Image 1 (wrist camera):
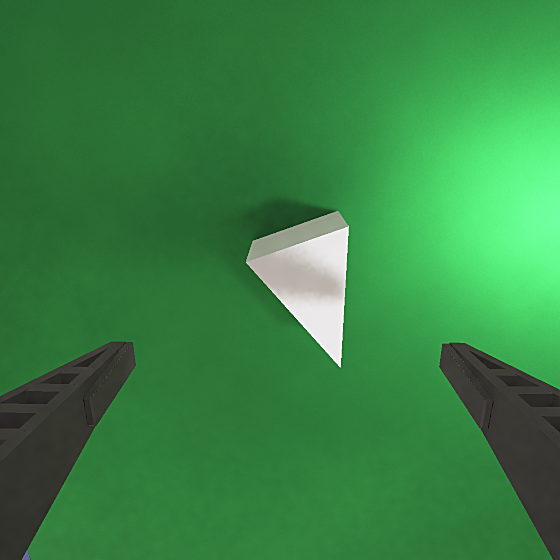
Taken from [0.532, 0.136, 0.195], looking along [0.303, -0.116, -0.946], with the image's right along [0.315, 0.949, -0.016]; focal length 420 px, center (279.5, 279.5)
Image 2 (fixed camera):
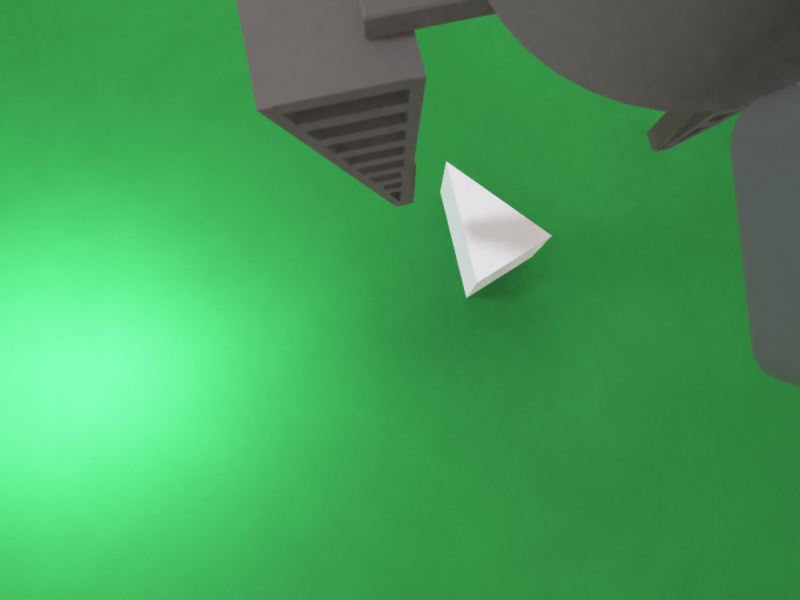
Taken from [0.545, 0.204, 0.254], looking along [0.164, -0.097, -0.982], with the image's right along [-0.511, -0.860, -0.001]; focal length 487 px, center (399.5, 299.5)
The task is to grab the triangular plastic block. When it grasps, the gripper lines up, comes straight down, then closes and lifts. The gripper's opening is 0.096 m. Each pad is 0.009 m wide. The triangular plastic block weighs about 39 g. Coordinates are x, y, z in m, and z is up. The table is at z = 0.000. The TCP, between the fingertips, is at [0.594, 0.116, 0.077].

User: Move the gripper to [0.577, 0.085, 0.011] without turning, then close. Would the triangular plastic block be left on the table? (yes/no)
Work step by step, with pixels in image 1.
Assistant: Open fingertips: [106, 271] and [315, 272]
Their height above the table: 0.011 m
Way in: a finger hits the triangular plastic block at [324, 281].
Answer: yes

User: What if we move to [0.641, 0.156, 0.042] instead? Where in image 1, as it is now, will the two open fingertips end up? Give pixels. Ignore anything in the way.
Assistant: [299, 382] and [530, 384]

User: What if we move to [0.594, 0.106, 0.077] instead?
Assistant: [108, 364] and [410, 365]
